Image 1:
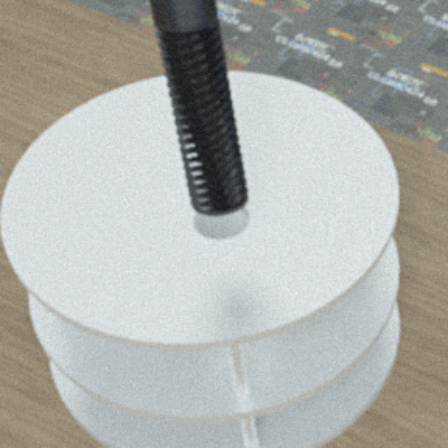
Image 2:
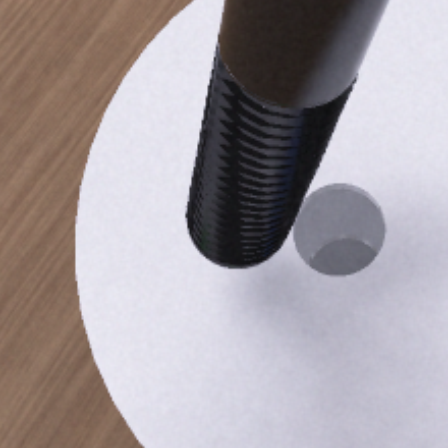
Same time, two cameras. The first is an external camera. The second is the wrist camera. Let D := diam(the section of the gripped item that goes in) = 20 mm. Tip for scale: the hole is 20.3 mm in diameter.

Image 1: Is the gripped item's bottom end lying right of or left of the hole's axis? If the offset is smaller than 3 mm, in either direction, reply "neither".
neither

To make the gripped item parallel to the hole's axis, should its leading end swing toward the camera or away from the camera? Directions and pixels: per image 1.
away

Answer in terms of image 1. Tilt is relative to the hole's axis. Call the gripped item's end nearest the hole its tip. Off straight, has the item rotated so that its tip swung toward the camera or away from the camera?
Toward the camera

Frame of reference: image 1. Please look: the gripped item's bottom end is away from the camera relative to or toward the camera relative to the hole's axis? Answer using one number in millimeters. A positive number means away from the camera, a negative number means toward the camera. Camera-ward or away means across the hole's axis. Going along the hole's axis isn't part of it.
-18.8

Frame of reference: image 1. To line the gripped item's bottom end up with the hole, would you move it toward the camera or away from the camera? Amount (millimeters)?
away, 18.8 mm

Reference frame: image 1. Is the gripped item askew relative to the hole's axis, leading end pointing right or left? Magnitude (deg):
right, 1°

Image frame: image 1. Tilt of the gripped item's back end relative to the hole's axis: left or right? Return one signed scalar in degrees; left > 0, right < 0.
1
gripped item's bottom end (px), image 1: [220, 202]
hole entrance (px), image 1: [221, 219]
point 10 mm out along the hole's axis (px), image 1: [218, 199]
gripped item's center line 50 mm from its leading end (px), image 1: [193, 60]
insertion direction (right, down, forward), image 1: [-0.05, 0.63, 0.78]
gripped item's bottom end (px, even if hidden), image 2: [238, 219]
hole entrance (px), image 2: [339, 228]
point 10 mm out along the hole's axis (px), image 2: [337, 214]
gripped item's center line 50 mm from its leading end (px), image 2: [277, 91]
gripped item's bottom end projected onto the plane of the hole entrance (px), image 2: [255, 254]
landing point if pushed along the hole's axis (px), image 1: [229, 256]
